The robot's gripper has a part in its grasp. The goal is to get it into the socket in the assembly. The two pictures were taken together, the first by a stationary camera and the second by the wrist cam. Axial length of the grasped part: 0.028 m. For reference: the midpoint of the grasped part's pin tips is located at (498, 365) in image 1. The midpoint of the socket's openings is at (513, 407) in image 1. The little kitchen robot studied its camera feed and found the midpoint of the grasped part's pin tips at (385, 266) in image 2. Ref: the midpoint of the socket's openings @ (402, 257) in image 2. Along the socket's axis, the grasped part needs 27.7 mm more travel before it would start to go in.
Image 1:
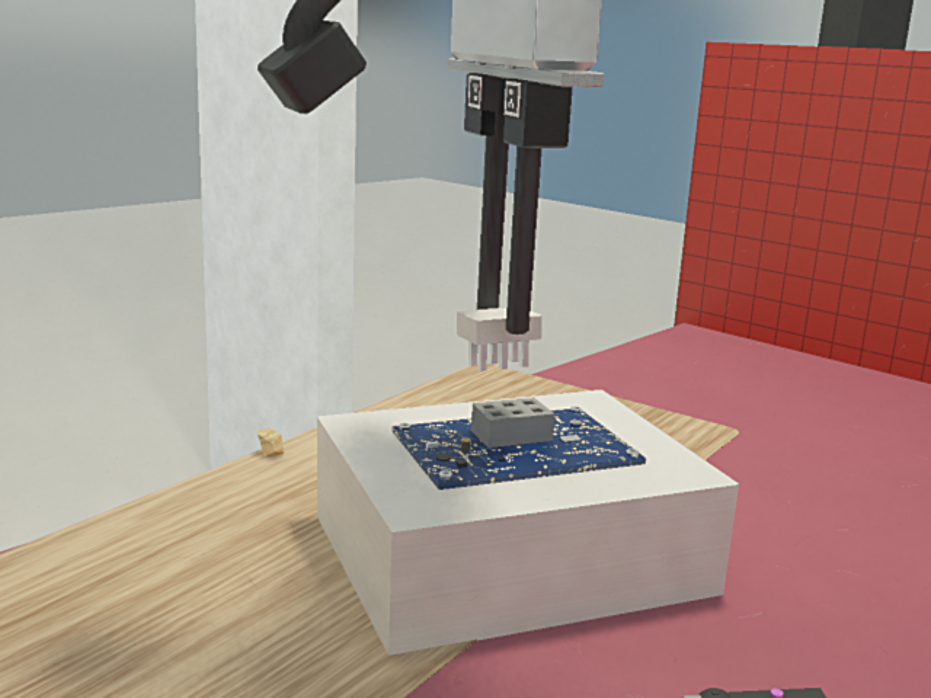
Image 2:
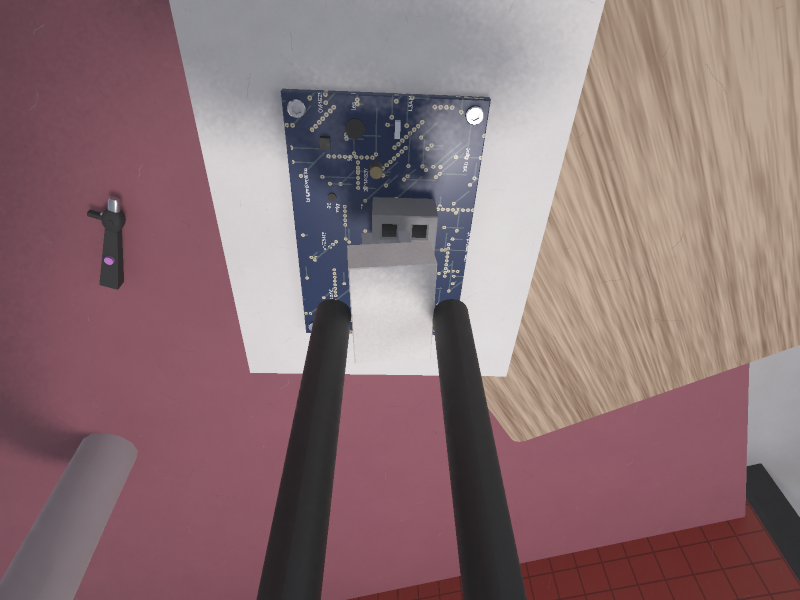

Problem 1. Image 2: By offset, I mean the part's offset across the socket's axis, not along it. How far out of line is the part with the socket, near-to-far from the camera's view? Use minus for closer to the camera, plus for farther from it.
-14.1 mm
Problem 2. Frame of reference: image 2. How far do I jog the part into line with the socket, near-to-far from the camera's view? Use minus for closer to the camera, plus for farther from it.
+14.1 mm
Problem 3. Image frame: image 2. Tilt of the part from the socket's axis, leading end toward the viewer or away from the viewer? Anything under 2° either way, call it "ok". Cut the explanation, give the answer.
ok
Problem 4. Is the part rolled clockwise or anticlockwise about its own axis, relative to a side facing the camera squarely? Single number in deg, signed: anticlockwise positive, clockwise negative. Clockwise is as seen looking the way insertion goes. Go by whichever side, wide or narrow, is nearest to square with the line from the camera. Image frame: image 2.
-7
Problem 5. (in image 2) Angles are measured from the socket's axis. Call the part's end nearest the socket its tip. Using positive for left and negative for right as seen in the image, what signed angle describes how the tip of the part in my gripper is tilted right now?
5°
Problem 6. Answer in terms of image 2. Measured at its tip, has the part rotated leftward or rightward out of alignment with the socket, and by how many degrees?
Leftward, 5°
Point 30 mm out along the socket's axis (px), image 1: (516, 355)
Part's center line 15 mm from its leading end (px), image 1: (498, 337)
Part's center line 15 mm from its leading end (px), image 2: (389, 292)
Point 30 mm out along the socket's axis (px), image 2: (405, 301)
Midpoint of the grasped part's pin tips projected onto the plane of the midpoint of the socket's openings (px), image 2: (385, 227)
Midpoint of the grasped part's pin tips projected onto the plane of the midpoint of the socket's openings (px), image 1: (495, 415)
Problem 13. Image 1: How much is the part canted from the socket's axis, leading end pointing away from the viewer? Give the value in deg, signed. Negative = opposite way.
-4
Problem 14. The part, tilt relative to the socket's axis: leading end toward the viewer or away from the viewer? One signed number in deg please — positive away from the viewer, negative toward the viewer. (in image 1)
-4
